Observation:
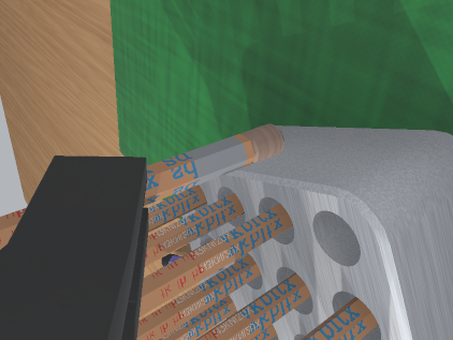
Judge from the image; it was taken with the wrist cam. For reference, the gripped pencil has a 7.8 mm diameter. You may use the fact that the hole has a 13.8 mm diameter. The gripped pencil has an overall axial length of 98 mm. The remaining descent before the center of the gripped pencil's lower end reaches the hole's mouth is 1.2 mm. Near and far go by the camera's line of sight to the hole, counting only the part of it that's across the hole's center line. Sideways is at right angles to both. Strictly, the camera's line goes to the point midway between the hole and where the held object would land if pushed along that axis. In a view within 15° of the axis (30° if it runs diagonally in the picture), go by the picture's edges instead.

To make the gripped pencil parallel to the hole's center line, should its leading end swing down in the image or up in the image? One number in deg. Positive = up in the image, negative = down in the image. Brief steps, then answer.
Leading end at (276, 137)
50 mm back along its center line: (84, 208)
If it were straight, that would be at (90, 221)
The difference has a component of 15.4 px up in the image
At about 5.07 px/mm, that's 15.4 / 5.07 = 3.0 mm
Its rear end leans asin(3.0 / 50) = 3° that way, so its leading end points down in the image
Final answer: +3
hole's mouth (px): (335, 238)
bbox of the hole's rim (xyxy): [312, 210, 360, 266]
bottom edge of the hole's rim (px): (351, 265)
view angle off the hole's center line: 52°
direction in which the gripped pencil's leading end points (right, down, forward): [0.86, -0.23, 0.46]
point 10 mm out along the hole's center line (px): (306, 257)
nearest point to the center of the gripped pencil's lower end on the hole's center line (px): (332, 240)
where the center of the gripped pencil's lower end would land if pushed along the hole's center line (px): (279, 136)
